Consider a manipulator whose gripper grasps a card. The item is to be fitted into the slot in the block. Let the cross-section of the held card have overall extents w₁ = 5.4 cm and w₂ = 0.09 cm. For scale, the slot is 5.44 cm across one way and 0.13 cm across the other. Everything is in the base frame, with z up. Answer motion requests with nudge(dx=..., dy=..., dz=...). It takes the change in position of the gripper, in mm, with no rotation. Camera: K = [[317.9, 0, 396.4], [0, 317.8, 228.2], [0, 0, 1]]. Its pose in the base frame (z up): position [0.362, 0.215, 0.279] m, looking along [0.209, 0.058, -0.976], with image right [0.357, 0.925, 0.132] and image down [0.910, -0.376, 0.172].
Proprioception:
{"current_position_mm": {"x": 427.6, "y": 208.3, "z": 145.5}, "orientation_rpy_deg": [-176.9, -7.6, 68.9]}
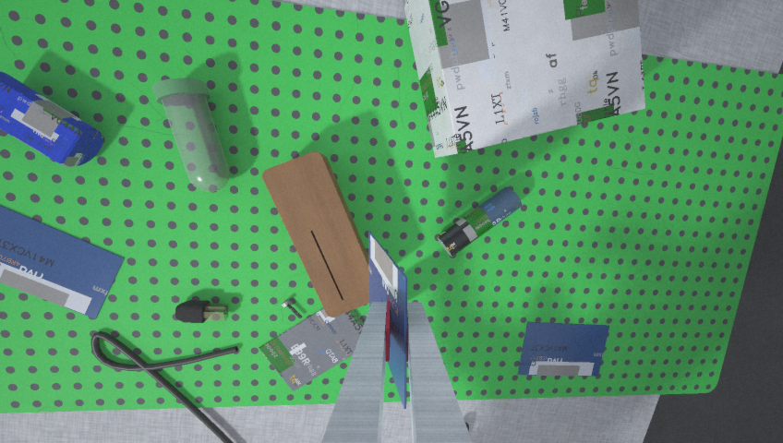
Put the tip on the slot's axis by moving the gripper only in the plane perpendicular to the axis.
nudge(dx=-8.6, dy=-26.7, dz=0.0)
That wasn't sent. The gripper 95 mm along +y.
nudge(dx=0.0, dy=95.0, dz=0.0)
